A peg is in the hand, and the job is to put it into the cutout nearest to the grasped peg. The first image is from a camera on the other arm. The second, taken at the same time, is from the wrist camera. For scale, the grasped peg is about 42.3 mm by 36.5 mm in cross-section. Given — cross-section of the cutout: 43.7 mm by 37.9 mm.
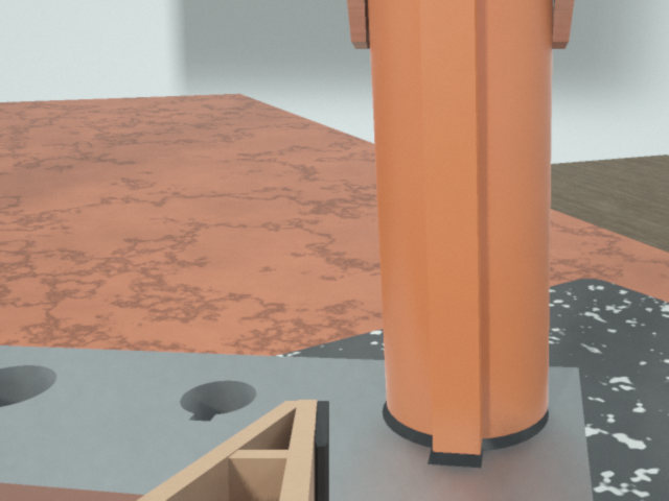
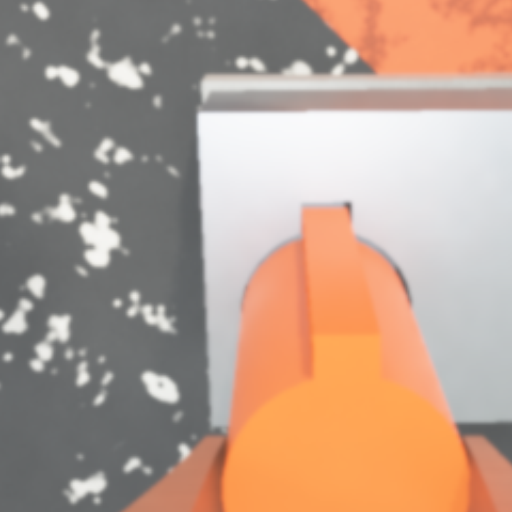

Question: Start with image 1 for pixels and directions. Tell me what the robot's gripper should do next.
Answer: It's lined up and straight, so push it straight in.
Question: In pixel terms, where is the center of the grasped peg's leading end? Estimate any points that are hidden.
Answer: (466,399)
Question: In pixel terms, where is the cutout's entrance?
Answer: (464,409)
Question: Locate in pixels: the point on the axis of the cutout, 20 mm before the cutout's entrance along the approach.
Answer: (462,328)
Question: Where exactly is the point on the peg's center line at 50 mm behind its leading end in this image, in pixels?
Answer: (462,186)
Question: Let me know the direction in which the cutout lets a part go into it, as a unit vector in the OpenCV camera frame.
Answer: [0.06, 0.96, 0.28]
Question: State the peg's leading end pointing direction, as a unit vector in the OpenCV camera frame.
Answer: [0.06, 0.96, 0.27]
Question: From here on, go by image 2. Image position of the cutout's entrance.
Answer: (326,314)
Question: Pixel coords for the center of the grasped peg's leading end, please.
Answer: (325,318)
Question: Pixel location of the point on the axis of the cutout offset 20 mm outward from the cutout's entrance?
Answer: (330,341)
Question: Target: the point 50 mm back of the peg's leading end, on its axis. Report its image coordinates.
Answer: (334,395)
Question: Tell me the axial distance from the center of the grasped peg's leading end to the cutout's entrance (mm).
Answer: 3 mm
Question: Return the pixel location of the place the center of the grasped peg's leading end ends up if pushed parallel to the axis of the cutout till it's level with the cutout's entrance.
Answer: (324,314)
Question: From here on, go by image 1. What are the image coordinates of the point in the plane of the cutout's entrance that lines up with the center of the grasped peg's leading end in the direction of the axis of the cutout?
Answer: (466,409)
